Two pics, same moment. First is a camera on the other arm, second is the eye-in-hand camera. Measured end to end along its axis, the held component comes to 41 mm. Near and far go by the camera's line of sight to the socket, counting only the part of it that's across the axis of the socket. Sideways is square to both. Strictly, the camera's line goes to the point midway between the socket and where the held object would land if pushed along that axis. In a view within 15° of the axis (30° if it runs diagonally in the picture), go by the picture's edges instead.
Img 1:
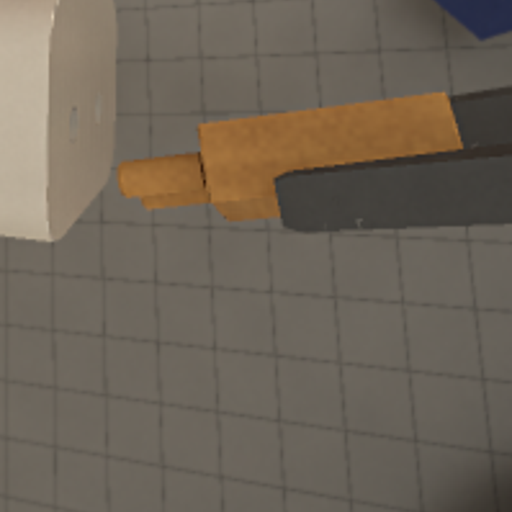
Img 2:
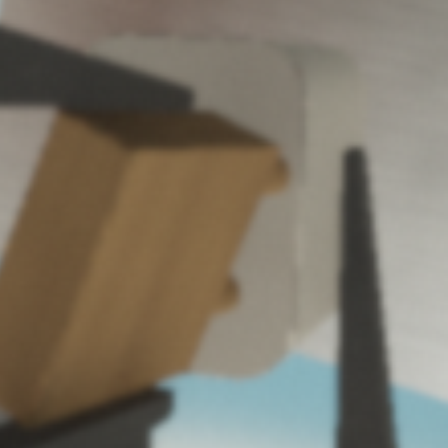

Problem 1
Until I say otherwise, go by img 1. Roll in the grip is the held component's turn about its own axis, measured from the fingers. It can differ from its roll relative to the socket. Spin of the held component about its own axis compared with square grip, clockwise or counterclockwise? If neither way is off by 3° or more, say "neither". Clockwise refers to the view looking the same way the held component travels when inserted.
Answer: Clockwise
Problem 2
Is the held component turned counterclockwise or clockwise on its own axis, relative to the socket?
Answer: Clockwise
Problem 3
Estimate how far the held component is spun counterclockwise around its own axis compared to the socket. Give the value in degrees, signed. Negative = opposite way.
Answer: -21
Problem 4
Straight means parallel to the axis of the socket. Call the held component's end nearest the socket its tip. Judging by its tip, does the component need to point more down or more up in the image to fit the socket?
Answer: up
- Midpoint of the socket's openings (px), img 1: (86, 116)
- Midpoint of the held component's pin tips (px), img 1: (131, 187)
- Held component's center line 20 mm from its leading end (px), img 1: (273, 171)
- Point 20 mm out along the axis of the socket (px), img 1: (224, 126)
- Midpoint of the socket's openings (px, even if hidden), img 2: (195, 212)
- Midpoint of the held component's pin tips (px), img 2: (250, 233)
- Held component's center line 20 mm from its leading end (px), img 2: (163, 248)
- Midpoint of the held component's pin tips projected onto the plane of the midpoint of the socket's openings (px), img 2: (266, 226)
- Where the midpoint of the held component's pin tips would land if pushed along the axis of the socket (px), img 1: (84, 182)
